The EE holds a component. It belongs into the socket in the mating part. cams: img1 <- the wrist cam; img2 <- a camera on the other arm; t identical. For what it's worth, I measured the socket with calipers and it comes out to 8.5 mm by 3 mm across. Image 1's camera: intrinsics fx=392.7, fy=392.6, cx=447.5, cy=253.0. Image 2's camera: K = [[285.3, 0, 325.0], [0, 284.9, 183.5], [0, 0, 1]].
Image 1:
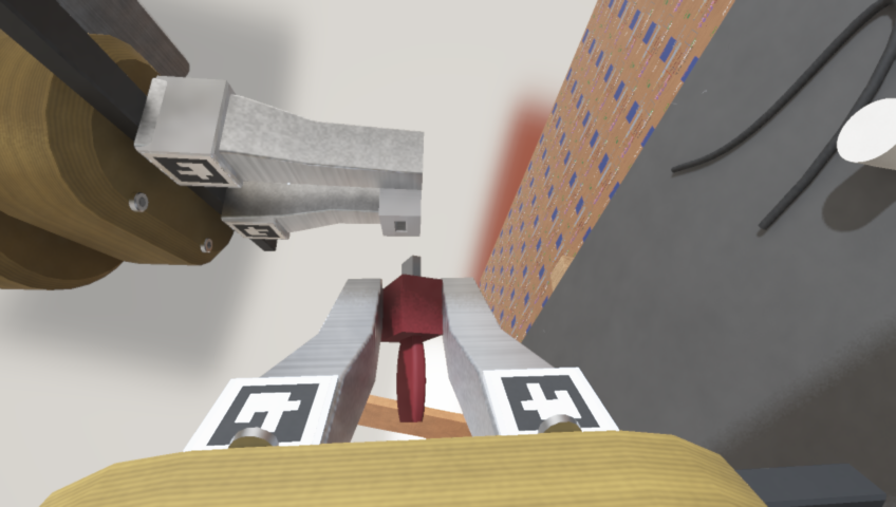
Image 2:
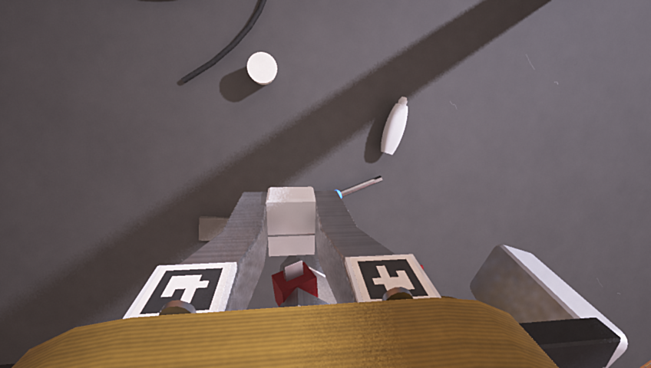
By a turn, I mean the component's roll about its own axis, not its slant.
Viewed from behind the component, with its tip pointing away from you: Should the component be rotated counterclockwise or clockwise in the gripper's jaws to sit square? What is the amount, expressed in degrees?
Counterclockwise, 24°
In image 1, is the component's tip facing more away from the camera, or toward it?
Away
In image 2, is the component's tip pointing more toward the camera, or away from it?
Toward
